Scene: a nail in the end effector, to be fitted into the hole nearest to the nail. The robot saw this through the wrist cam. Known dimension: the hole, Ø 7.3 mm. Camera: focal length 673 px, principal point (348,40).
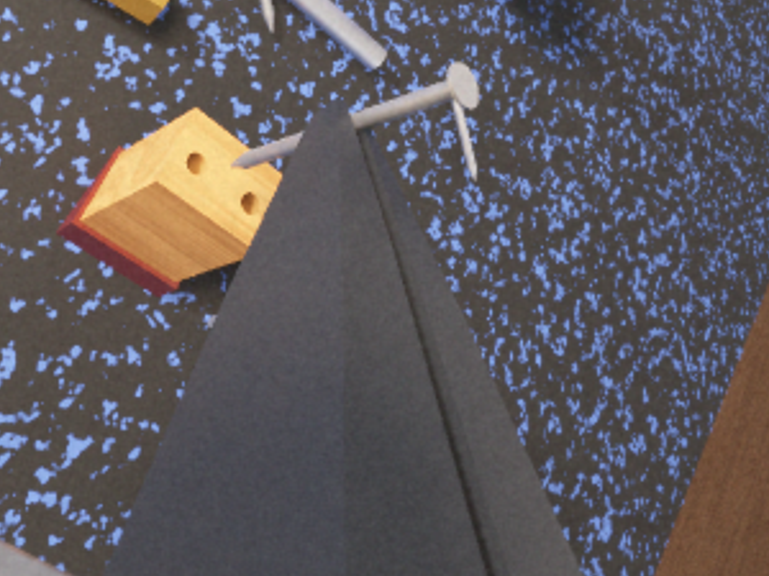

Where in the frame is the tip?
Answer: (231,166)

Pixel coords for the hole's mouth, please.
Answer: (196,164)

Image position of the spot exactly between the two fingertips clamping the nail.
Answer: (339,117)

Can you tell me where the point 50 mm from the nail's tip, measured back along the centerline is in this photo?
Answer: (361,121)

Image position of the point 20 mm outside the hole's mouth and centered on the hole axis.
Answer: (235,144)

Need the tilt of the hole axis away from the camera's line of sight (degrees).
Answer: 37°

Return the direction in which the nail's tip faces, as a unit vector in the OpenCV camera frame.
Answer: [-0.73, 0.33, 0.60]

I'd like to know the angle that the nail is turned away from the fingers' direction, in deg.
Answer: 65°

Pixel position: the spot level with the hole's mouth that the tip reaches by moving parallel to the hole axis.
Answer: (196,182)

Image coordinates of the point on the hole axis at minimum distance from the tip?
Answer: (231,146)

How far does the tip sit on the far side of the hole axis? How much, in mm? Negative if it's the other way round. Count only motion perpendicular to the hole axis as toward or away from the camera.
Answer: -3.1

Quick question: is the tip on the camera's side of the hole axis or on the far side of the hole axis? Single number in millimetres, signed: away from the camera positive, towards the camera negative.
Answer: -3.1

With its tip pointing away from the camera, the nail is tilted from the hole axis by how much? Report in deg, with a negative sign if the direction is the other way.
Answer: 0

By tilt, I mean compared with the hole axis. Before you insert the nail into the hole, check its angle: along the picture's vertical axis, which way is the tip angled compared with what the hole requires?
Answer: Up

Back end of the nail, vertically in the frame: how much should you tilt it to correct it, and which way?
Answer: 4°, up
